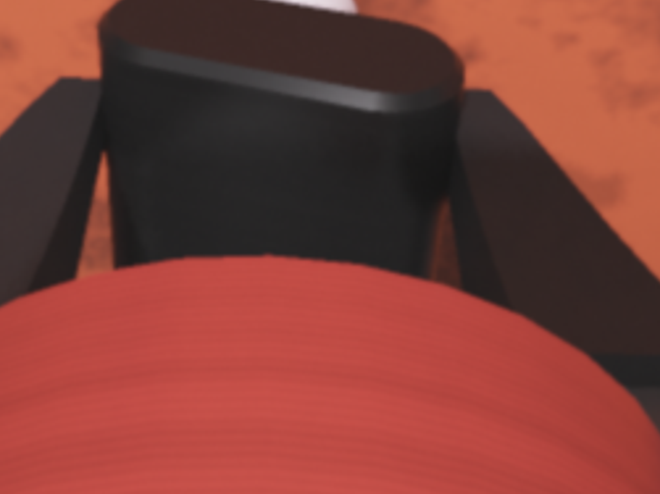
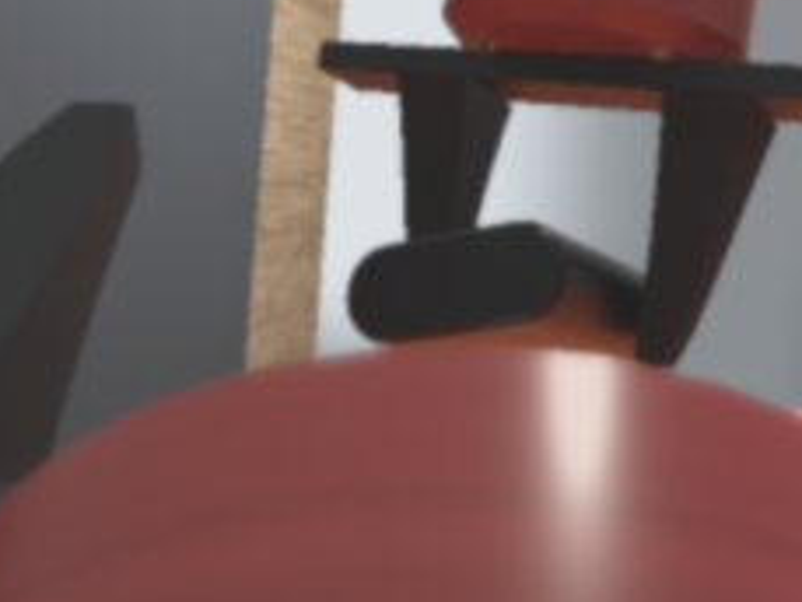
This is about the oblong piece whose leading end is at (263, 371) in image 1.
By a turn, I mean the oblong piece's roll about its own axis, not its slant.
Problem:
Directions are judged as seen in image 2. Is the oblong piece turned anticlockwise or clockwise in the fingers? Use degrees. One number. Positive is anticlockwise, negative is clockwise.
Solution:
+16
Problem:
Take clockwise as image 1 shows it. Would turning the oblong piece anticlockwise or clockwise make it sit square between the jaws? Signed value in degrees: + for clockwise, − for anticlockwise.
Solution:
-16
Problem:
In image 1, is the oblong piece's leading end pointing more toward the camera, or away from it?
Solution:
away
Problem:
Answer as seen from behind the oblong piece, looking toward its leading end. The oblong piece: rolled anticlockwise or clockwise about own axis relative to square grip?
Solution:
clockwise
